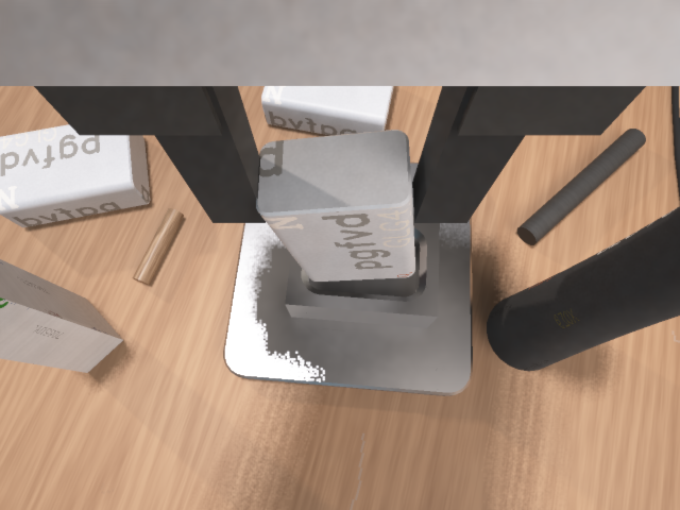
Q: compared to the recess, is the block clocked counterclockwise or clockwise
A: counterclockwise

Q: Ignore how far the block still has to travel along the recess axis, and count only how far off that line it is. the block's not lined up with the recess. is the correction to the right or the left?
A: to the right

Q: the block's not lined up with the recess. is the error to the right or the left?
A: to the left

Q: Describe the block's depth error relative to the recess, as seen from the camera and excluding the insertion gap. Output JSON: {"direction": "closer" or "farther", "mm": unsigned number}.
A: {"direction": "closer", "mm": 1}

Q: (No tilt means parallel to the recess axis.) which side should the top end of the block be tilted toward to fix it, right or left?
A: right

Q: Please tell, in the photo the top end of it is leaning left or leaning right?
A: left

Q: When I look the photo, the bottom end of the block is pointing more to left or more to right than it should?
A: right
